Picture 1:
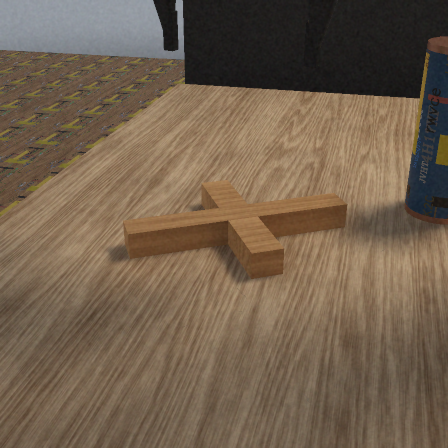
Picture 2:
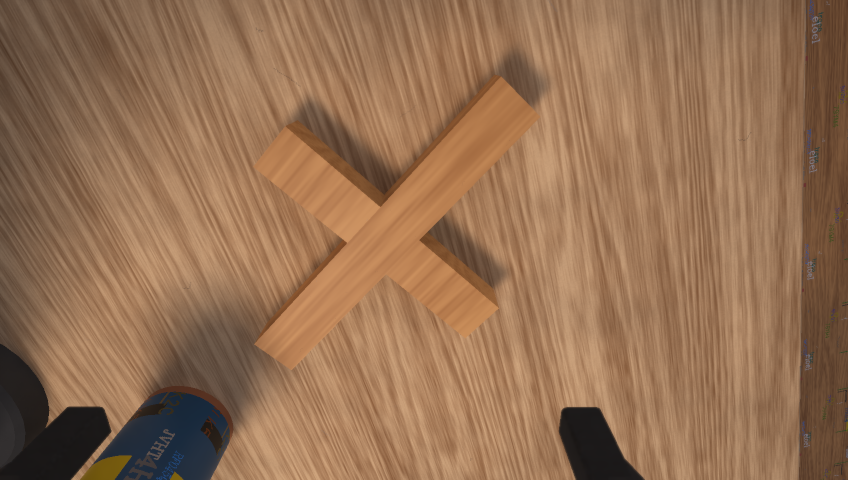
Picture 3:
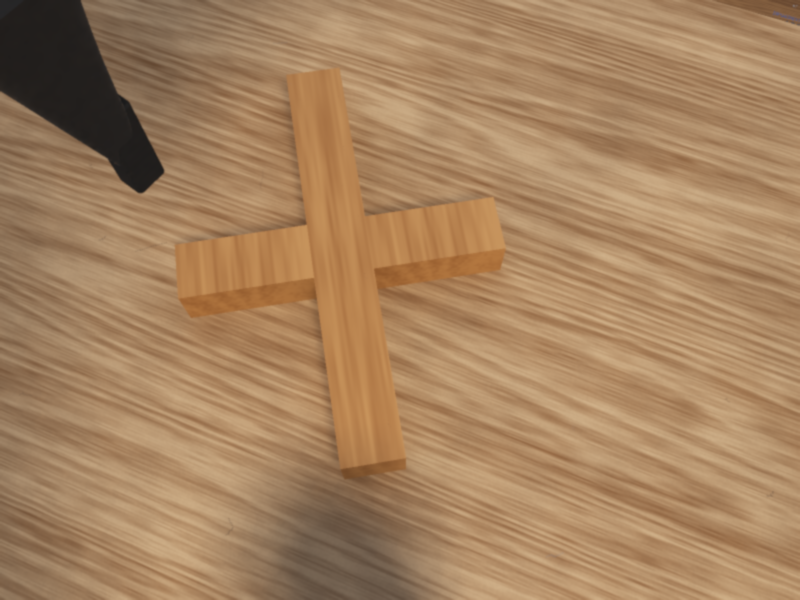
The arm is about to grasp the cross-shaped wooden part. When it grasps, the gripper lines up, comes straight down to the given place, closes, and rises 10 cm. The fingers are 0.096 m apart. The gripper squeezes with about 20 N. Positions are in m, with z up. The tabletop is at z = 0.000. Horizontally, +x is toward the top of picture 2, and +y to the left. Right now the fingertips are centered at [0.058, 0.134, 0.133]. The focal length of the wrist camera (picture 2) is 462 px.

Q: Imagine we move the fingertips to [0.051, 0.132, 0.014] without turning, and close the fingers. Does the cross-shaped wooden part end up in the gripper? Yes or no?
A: Yes

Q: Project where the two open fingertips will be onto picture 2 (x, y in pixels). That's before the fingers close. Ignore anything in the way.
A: [284, 242] and [494, 241]

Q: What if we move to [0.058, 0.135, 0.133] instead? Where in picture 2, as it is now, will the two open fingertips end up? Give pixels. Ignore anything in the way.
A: [104, 419] and [554, 419]

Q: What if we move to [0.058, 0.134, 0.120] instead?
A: [144, 379] and [544, 379]

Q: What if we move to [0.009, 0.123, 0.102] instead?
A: [245, 470] and [551, 470]
